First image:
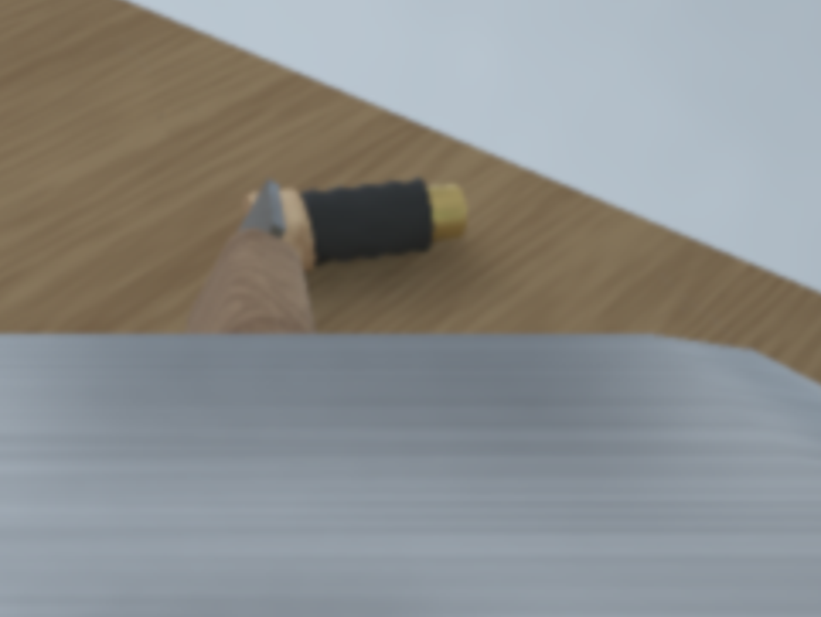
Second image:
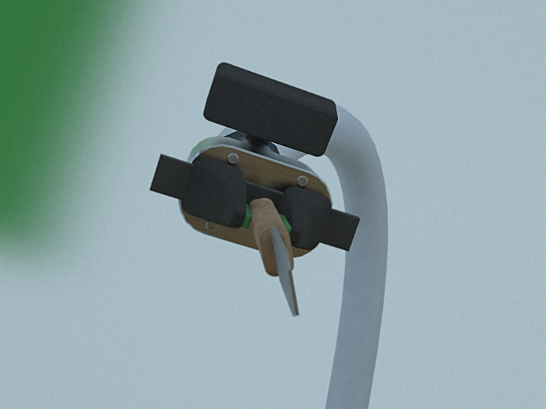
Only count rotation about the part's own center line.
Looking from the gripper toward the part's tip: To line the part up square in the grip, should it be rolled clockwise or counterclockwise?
Counterclockwise
